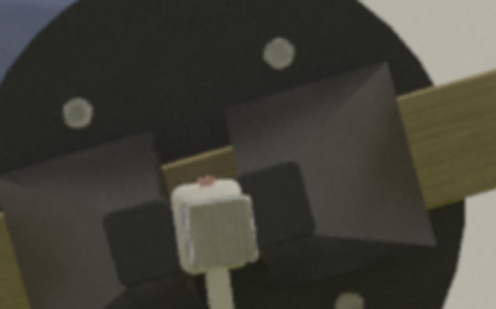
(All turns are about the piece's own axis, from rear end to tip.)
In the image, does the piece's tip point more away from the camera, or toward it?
Toward
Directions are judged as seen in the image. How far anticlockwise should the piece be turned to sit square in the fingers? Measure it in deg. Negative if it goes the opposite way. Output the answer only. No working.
+8
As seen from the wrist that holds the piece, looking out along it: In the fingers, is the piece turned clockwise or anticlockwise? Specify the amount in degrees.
Anticlockwise, 8°
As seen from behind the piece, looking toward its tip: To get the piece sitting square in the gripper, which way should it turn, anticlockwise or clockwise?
Clockwise
